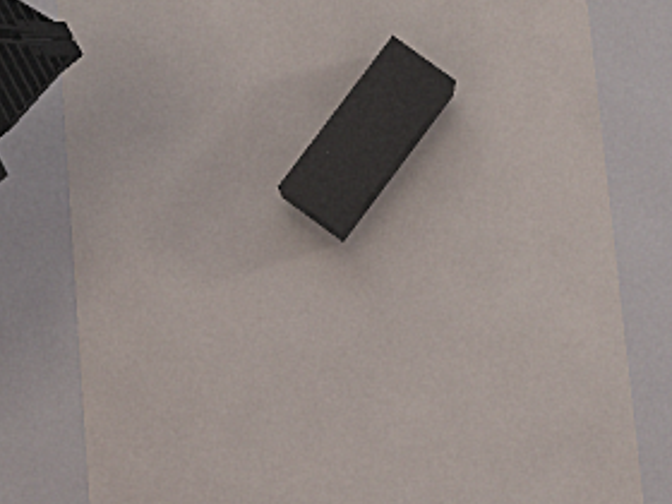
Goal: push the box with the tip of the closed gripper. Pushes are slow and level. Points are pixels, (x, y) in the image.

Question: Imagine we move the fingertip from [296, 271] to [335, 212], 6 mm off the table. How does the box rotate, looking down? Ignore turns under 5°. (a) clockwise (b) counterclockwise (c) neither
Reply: c
